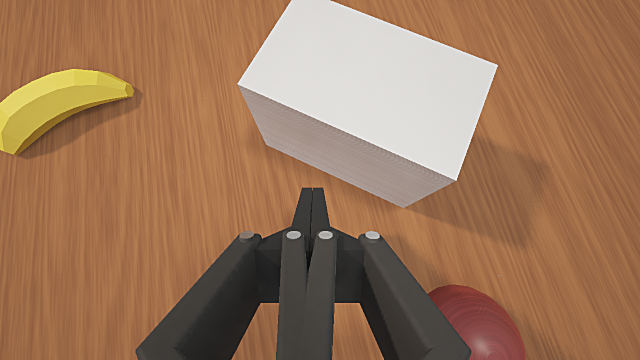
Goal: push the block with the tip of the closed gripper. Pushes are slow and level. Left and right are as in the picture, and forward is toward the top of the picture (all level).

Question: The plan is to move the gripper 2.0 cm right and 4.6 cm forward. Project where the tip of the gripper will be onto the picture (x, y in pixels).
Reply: (351, 123)

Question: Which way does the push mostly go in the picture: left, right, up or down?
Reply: up

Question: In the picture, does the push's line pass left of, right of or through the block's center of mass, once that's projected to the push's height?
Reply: Through it

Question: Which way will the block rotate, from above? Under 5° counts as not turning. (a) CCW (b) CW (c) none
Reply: c
